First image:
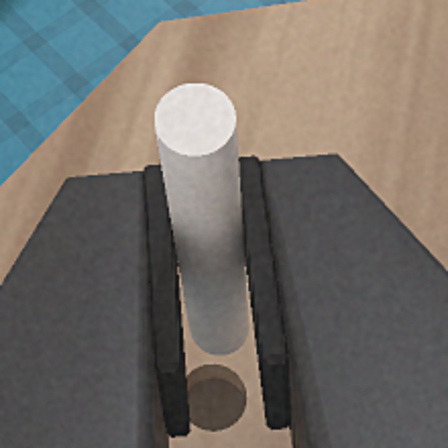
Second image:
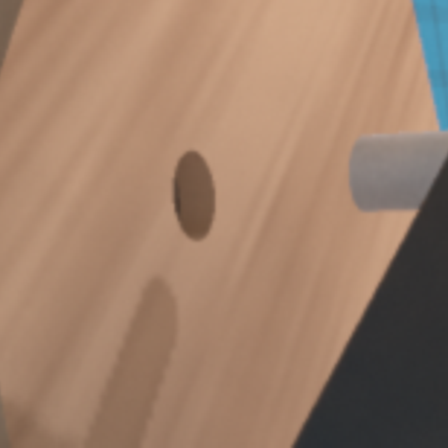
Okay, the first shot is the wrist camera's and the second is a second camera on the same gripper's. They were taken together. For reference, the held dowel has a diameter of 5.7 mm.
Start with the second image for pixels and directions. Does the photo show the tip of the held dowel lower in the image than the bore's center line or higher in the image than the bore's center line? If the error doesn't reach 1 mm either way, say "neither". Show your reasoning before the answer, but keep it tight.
Tip at [364, 173], bore at [194, 195]
Gap along the axis ≈ 13.9 mm
Pushed straight in, it lands at [203, 199]
Its miss has a component of 5.9 px down in the image
Scale that way ≈ 13.09 px/mm
Offset = 5.9 / 13.09 = 0.5 mm
=> neither
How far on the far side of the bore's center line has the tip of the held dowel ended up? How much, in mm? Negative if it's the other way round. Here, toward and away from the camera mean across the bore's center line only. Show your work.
The second image: tip at [364, 173], bore at [194, 195]
The first image: tip at [219, 324], bore at [212, 396]
Let g be the gap along the axis, d the offset away from the second image's camera, and s the offset downward in the second image
s ≈ 0.5 mm
In the second image it looks 13.0 mm out along the axis: 0.88 g + 0.47 d = 13.0
In the first image it looks 1.4 mm across the axis (right is positive): 0.83 d + 0.56 s = 1.4
Solving: g = 14.1 mm, d = 1.3 mm
=> +1.3
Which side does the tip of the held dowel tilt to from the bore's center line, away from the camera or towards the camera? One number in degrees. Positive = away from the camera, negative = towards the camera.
+4
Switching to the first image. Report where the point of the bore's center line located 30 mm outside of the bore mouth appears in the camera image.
[193, 239]
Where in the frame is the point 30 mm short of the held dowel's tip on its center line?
[202, 180]
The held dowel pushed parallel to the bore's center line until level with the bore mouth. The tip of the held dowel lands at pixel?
[226, 391]
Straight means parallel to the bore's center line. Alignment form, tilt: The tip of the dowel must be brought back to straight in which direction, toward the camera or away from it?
The tip must be brought back 7° toward the camera.
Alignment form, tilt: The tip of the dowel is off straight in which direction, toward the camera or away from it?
The tip is off straight by 7° away from the camera.
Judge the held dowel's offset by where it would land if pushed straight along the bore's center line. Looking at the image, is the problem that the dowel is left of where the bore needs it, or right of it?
It's right of it.
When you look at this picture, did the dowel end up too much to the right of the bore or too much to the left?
right
